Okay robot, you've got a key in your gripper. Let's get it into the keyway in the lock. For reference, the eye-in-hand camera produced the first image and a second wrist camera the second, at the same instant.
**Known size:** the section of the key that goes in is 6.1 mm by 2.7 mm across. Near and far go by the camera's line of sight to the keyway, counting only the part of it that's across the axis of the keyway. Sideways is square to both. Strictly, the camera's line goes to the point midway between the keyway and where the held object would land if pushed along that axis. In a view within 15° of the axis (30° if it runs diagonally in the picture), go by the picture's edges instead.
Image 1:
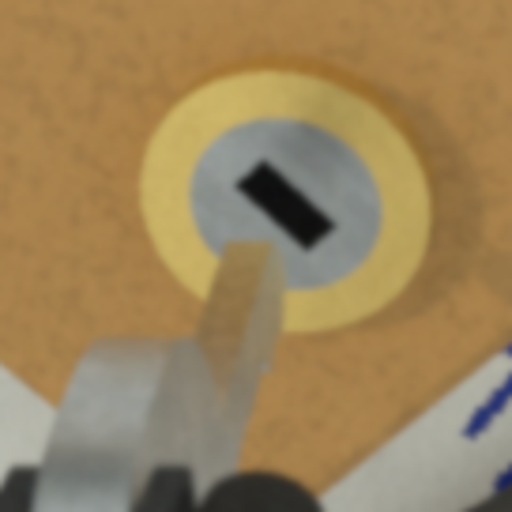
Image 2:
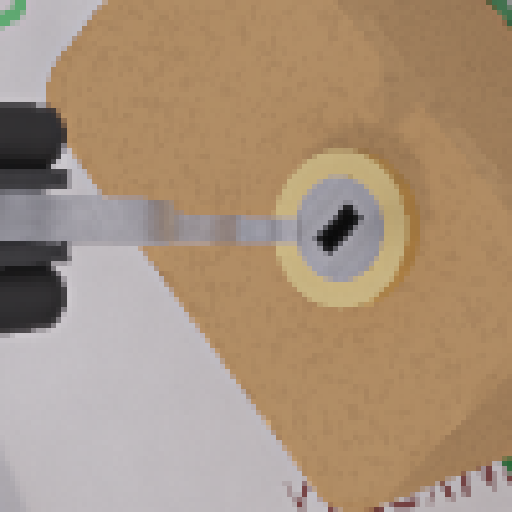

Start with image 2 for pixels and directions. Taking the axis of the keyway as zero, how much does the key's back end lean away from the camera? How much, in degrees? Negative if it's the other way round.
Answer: +2
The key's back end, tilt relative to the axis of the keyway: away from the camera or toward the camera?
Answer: Away
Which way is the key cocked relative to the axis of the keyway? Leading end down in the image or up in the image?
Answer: Down
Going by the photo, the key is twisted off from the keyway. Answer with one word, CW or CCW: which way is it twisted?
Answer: CW
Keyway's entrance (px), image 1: (286, 205)
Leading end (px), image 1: (261, 266)
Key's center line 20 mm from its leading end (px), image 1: (212, 427)
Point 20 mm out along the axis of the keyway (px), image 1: (222, 361)
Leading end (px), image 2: (295, 231)
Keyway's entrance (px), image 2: (338, 229)
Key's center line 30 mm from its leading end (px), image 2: (86, 224)
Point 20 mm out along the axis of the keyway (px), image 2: (226, 236)
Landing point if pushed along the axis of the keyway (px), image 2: (339, 229)
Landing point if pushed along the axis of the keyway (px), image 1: (285, 206)
